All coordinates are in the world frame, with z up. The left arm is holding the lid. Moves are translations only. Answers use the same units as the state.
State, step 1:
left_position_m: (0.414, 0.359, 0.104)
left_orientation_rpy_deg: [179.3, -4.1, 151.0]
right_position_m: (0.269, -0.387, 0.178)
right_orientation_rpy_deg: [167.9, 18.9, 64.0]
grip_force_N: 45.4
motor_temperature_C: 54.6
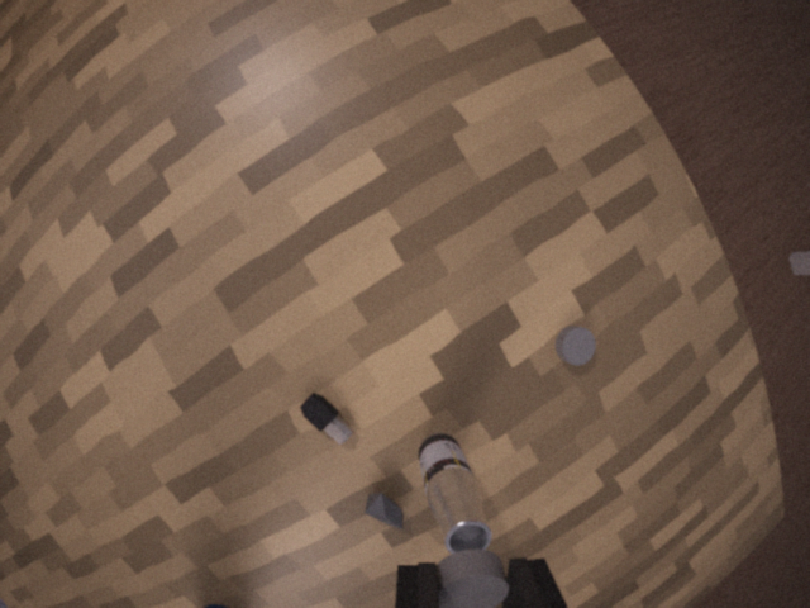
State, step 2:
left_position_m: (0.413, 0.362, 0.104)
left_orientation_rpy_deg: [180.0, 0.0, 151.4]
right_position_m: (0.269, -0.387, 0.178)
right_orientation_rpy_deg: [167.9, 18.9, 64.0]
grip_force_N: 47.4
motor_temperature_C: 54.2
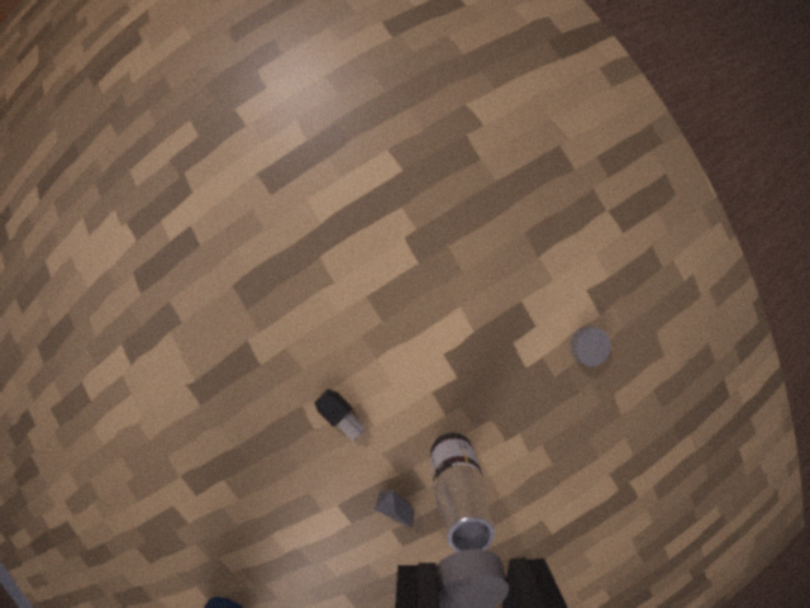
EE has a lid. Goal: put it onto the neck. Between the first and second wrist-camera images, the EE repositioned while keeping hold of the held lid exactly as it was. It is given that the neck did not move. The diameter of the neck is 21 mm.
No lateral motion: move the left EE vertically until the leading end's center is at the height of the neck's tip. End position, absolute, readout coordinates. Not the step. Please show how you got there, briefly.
Now at (0.413, 0.362, 0.104)
Move by (0.000, 0.000, -0.033)
x: 0.413 + 0.000 = 0.413
y: 0.362 + 0.000 = 0.362
z: 0.104 - 0.033 = 0.071
Answer: (0.413, 0.362, 0.071)

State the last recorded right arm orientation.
[167.9, 18.9, 64.0]

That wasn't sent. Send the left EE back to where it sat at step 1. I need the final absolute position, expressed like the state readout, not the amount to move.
(0.414, 0.359, 0.104)

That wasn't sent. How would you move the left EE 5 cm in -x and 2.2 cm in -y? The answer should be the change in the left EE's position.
(-0.050, -0.022, 0.000)
